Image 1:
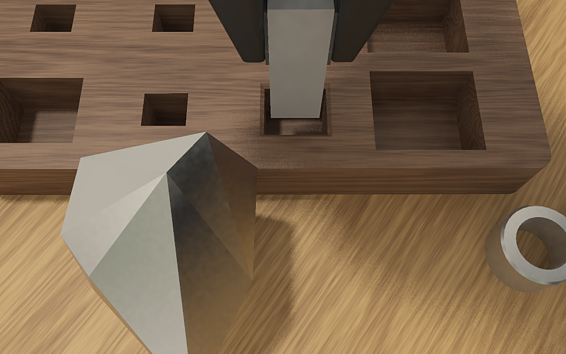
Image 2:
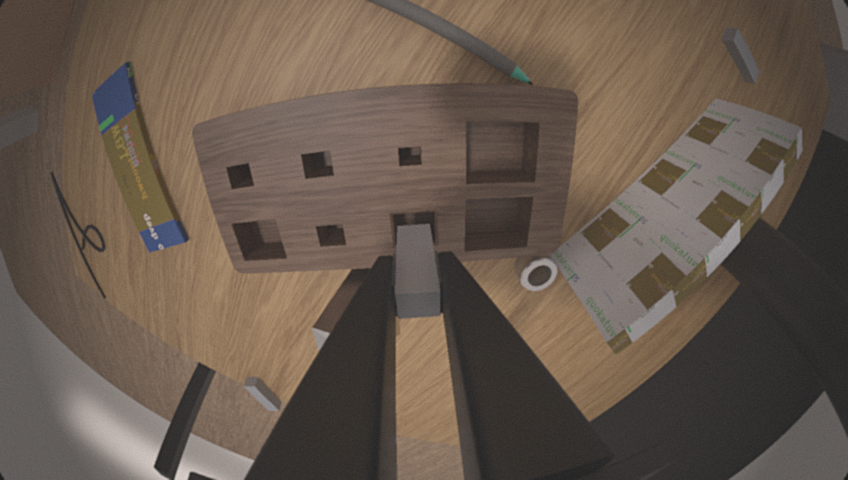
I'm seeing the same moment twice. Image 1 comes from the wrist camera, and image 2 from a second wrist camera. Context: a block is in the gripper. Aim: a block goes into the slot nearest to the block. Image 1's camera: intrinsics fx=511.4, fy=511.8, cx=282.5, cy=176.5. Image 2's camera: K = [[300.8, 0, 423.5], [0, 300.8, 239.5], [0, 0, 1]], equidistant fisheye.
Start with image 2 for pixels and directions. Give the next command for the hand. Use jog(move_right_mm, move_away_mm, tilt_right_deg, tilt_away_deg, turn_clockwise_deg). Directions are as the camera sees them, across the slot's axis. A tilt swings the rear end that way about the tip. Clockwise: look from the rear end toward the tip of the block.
jog(0.4, -0.4, 0, 0, 0)
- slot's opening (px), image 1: [295, 109]
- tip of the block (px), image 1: [294, 101]
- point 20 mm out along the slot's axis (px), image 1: [297, 74]
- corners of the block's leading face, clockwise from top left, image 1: [271, 85], [318, 85], [319, 118], [270, 118]
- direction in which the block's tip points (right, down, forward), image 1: [-0.01, 0.39, 0.92]
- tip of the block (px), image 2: [414, 235]
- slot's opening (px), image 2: [414, 229]
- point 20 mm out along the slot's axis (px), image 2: [416, 251]
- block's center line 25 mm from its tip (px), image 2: [416, 265]
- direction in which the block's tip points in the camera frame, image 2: [-0.06, -0.50, 0.86]
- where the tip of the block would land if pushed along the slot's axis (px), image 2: [414, 230]
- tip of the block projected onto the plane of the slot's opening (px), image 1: [294, 110]
